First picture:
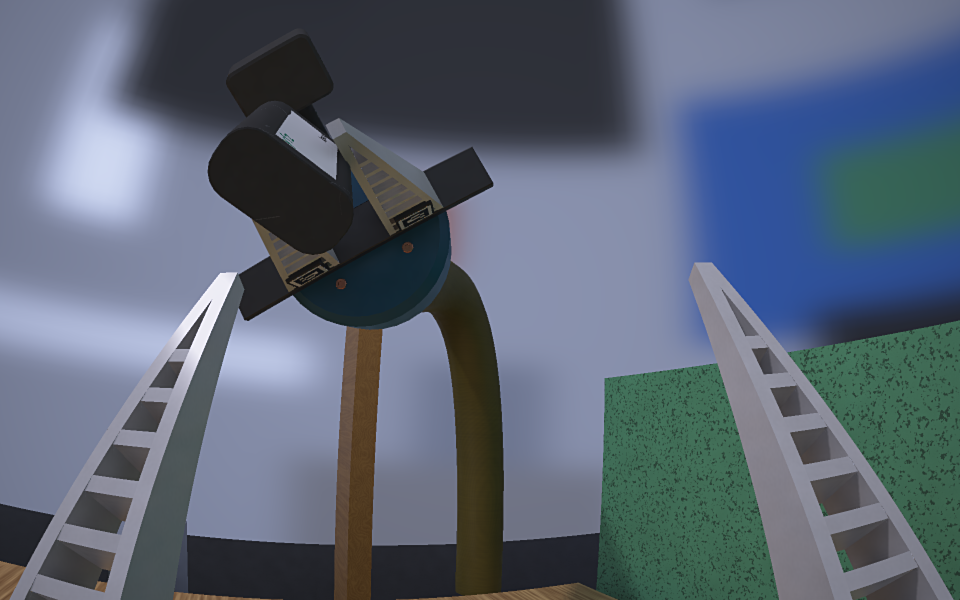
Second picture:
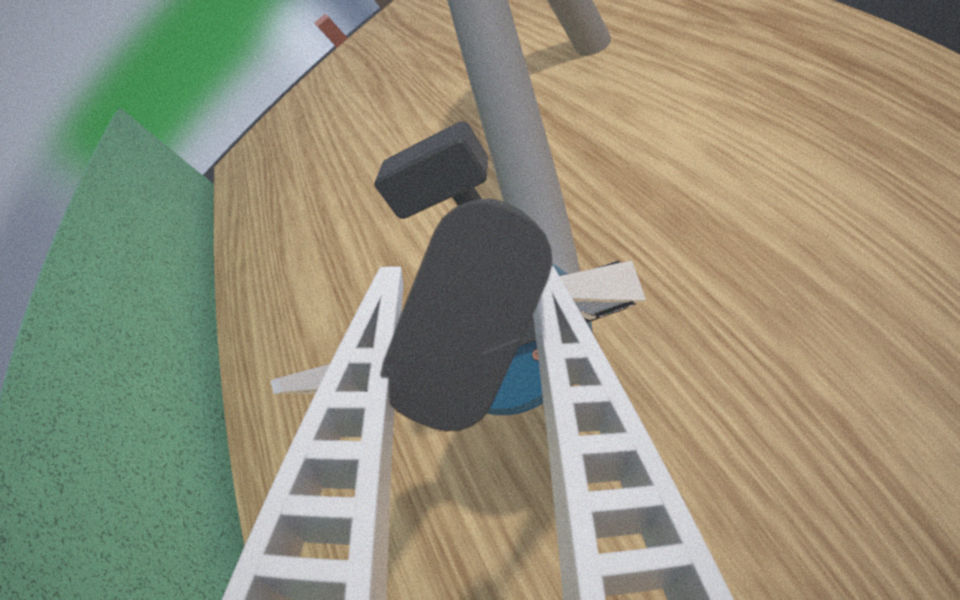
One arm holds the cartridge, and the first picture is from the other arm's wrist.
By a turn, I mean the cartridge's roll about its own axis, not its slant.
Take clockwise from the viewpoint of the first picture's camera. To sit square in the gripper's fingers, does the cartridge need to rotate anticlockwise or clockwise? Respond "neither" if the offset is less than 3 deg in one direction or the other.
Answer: Clockwise
